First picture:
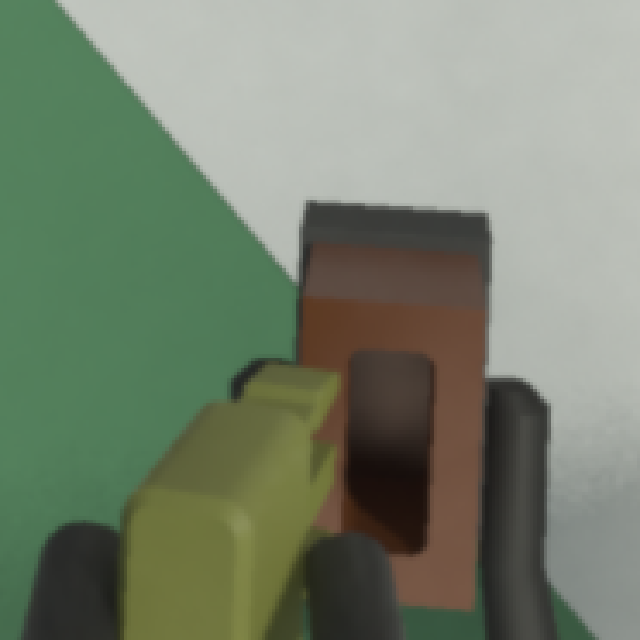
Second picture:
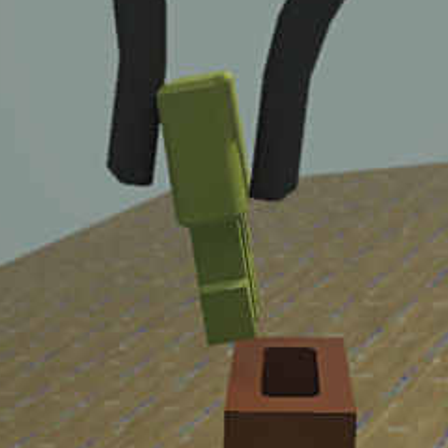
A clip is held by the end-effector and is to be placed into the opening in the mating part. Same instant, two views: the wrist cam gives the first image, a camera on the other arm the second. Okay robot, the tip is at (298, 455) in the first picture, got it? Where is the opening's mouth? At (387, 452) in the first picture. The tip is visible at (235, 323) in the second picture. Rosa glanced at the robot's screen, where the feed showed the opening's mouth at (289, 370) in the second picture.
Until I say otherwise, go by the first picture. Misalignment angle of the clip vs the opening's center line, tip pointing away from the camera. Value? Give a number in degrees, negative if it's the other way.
0
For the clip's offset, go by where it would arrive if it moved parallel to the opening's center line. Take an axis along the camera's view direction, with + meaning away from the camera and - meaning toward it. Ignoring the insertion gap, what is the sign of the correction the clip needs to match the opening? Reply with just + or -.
+
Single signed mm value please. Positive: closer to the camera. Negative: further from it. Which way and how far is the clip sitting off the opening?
1.2
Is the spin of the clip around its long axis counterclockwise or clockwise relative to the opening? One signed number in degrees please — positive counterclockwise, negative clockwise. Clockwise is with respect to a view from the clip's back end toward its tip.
0
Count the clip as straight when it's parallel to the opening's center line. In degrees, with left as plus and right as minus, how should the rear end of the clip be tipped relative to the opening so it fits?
-10°
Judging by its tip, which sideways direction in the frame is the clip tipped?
Right
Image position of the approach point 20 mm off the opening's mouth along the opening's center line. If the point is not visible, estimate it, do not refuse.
(385, 550)
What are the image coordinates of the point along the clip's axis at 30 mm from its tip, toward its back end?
(204, 608)
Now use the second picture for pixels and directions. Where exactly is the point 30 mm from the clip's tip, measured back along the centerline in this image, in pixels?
(203, 122)
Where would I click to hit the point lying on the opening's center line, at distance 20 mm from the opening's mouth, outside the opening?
(292, 233)
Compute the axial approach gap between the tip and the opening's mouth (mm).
6.2 mm
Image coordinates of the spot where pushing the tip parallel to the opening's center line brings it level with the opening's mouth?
(234, 365)
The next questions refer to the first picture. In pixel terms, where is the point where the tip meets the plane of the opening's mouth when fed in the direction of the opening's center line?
(302, 428)
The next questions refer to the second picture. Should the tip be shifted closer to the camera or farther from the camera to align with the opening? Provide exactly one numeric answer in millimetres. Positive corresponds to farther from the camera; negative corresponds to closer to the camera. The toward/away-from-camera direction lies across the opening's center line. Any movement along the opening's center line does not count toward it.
-1.7
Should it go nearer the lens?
Yes
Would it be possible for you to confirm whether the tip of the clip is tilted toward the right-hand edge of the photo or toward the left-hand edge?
It is tilted toward the right-hand edge.
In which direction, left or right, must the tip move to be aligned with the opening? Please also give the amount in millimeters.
right, 8.1 mm
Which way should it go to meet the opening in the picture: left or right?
Right
